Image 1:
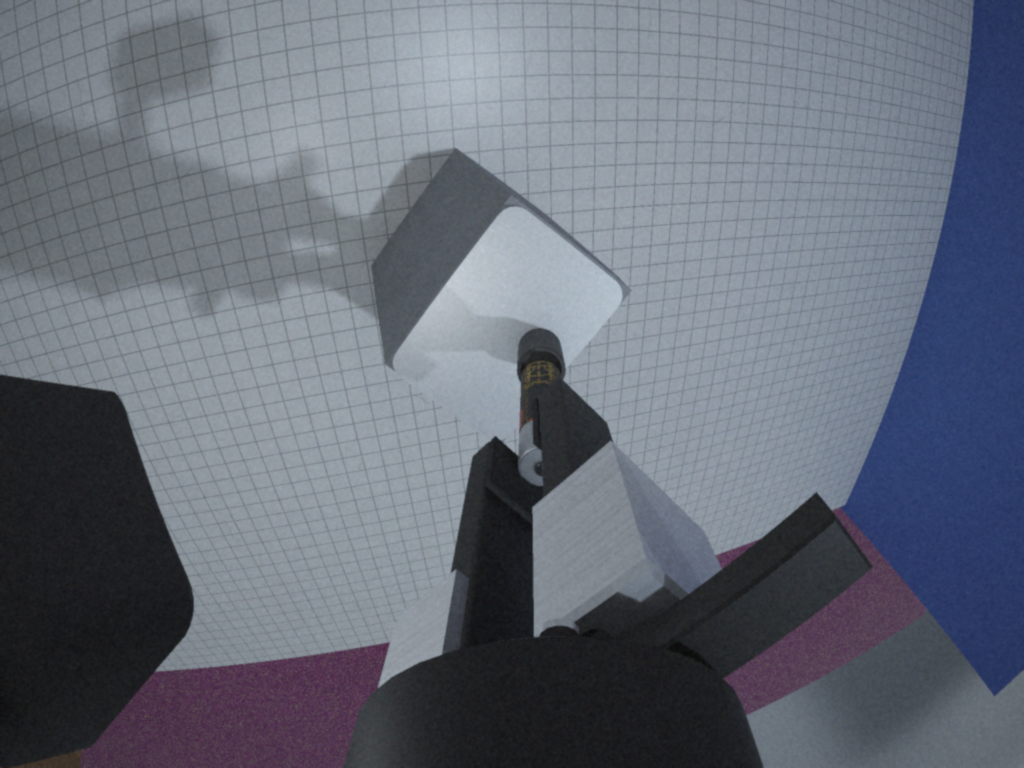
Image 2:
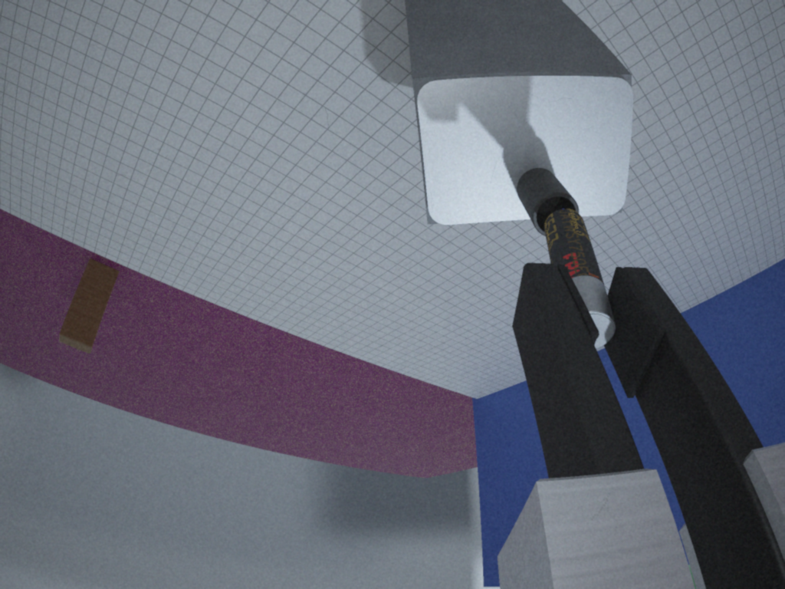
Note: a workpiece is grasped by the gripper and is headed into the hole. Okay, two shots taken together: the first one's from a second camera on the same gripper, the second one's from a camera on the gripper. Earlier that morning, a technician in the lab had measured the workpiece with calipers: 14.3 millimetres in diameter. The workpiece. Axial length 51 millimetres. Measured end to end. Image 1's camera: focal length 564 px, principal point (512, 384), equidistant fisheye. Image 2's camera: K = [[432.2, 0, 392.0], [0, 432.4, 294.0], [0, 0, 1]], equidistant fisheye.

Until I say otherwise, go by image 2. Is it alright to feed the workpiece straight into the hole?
No. Swing the workpiece's tail end 7° to the right and 7° toward the top of the picture, pivoting on its tip. Then slide it straight in.
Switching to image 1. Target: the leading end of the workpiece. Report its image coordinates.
(541, 378)
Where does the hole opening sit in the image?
(541, 370)
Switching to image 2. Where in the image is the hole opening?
(556, 215)
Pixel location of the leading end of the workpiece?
(564, 226)
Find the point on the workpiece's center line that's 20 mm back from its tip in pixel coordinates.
(573, 261)
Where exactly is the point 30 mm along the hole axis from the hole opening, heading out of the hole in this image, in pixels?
(583, 257)
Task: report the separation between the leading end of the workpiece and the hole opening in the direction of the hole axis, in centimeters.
0.94
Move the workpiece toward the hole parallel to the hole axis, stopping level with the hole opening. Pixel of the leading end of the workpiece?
(556, 214)
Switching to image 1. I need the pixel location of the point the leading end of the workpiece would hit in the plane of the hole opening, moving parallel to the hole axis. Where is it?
(540, 369)
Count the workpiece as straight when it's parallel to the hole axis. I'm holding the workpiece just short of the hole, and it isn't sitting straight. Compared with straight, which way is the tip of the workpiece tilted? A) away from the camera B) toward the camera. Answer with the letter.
B
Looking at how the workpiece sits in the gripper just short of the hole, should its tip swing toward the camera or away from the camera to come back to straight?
Its tip should swing 10° away from the camera.
